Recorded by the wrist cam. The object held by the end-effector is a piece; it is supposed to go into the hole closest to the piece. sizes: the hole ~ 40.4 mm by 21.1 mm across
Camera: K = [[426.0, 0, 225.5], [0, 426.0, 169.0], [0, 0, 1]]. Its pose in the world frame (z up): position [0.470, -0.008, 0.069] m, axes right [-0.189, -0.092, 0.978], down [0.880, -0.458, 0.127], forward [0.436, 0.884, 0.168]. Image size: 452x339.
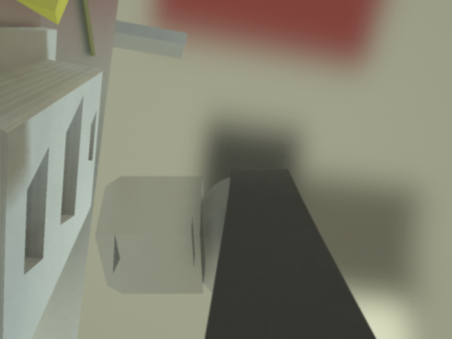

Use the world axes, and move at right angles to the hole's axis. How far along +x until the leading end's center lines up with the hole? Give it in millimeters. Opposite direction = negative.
-4.0
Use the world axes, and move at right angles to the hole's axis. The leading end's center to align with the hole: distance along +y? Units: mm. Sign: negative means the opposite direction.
3.4
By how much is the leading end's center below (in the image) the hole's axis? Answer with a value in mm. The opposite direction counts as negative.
5.2
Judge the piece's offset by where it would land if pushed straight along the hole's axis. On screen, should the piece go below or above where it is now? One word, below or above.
above
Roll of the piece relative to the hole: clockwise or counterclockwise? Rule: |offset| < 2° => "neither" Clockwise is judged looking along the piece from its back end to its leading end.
Counterclockwise
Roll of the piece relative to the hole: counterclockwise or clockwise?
Counterclockwise
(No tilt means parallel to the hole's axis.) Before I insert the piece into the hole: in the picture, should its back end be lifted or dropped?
Dropped
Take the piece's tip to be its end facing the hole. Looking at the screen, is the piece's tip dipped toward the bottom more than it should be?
Yes
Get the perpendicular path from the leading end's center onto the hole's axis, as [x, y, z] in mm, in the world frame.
[-4.0, 3.4, 0.0]
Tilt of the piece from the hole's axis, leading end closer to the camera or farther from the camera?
Farther
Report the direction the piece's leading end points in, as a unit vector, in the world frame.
[0.19, 0.09, -0.98]
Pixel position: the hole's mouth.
(36, 218)
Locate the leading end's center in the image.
(107, 242)
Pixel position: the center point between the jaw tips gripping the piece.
(256, 231)
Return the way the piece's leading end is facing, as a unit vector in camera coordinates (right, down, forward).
[-1.00, 0.00, 0.00]
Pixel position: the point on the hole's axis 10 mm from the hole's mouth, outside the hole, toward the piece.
(70, 221)
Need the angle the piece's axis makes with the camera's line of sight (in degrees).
75°
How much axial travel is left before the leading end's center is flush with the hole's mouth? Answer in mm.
22.0 mm
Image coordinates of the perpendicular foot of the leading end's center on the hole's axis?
(110, 225)
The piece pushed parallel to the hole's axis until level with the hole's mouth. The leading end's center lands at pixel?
(33, 235)
